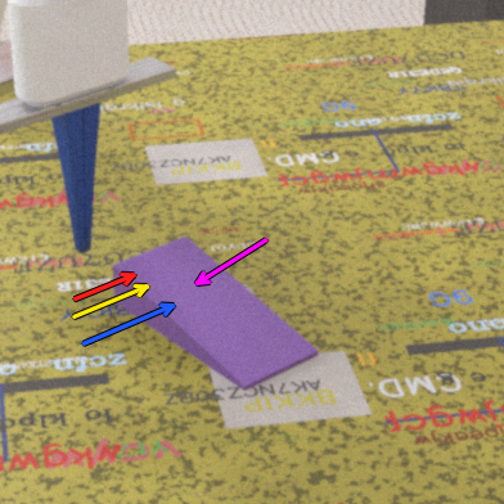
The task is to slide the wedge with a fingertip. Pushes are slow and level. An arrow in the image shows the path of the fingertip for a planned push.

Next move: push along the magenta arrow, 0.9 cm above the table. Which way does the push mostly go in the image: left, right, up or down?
left

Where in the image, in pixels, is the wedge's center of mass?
(196, 304)

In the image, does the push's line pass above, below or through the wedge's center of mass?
Above it

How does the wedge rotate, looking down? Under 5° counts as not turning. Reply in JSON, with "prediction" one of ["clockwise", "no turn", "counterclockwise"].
{"prediction": "counterclockwise"}
